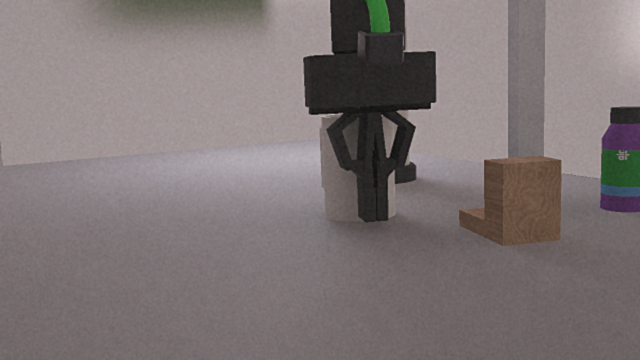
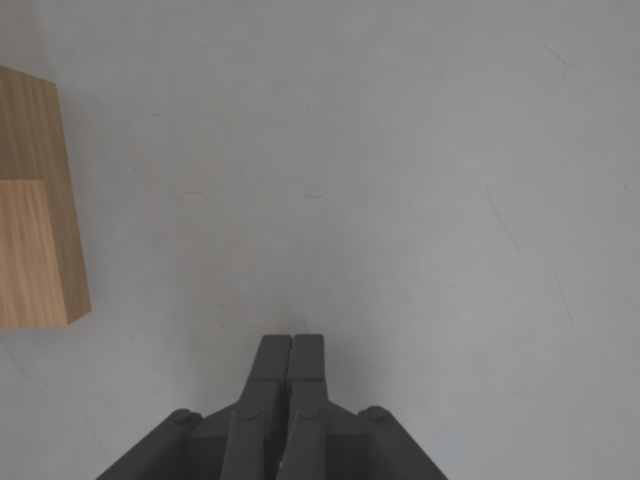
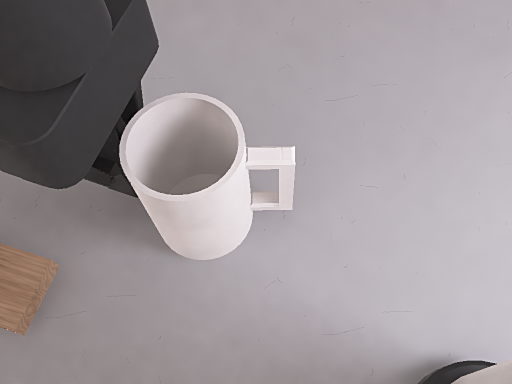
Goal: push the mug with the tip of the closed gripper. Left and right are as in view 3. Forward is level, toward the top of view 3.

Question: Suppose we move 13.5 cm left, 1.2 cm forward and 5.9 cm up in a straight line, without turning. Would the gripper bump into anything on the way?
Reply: No.
